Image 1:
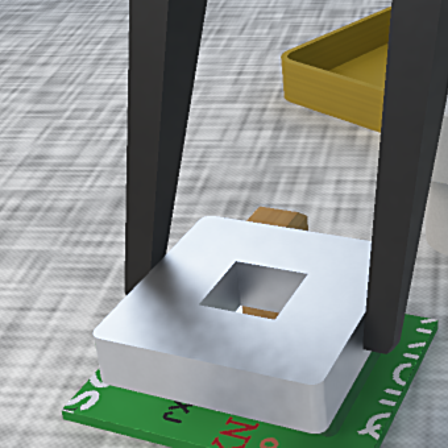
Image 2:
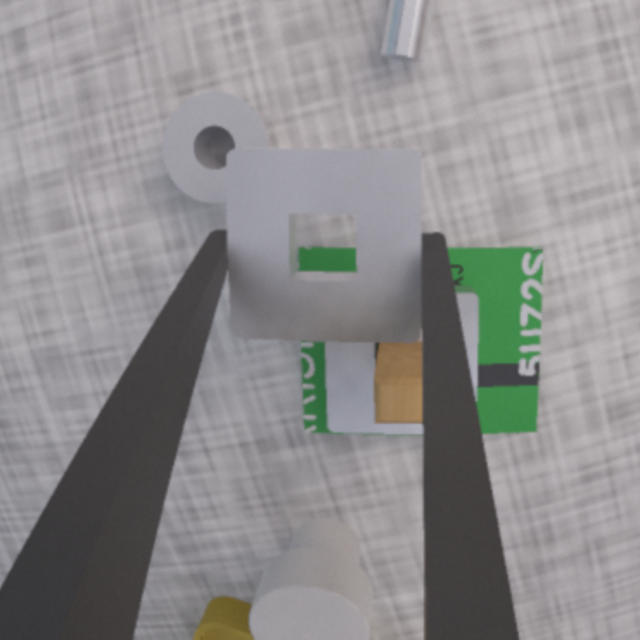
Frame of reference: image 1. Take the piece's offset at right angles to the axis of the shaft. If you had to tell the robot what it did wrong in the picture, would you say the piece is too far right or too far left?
I'd say it's too far left.
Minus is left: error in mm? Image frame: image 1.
-4.6 mm
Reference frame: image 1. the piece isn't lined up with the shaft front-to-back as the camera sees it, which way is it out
forward, toward the camera
